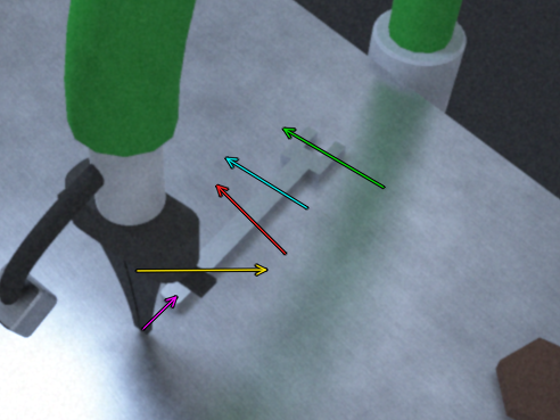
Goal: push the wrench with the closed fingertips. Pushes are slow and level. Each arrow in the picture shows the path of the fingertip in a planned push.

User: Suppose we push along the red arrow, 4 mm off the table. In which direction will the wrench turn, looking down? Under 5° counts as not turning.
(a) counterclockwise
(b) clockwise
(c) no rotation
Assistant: b
